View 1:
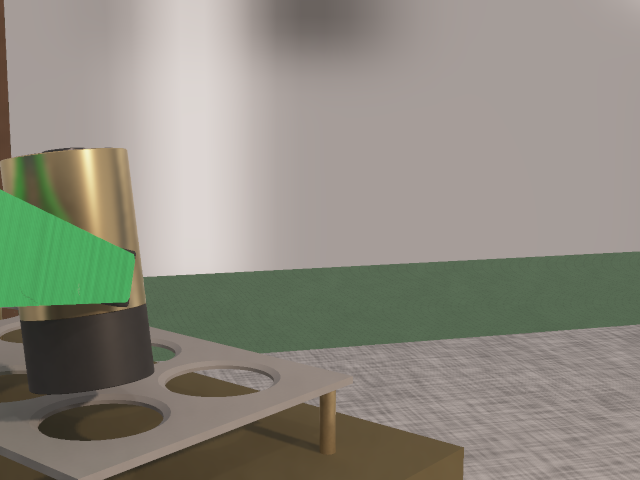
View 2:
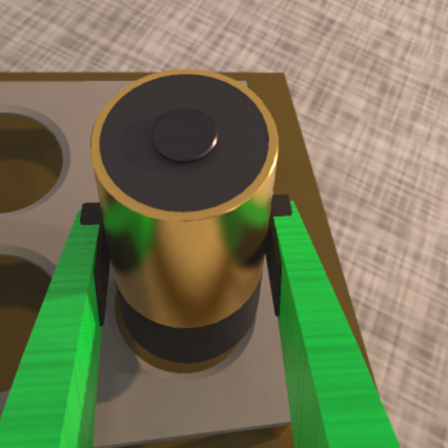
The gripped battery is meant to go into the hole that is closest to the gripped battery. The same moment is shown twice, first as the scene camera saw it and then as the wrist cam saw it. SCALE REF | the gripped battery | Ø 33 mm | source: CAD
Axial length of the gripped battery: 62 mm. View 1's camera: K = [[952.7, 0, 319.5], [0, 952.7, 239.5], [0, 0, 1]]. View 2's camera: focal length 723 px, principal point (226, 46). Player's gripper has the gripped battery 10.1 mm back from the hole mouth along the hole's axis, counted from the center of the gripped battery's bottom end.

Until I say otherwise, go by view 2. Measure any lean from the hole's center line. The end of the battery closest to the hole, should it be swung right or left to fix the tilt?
It should be swung left.

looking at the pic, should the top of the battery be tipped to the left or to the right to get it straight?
right

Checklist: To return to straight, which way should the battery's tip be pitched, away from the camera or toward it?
The tip should be pitched 3.3° toward the camera.

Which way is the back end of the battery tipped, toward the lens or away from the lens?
Toward the lens
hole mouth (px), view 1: (101, 415)
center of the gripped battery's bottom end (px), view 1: (92, 381)
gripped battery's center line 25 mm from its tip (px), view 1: (81, 289)
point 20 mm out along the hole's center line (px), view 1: (98, 344)
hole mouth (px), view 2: (182, 302)
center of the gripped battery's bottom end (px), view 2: (189, 292)
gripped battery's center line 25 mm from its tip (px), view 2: (187, 239)
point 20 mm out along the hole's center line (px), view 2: (195, 263)
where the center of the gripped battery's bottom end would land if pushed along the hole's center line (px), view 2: (183, 310)
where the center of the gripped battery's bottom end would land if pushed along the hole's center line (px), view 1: (94, 417)
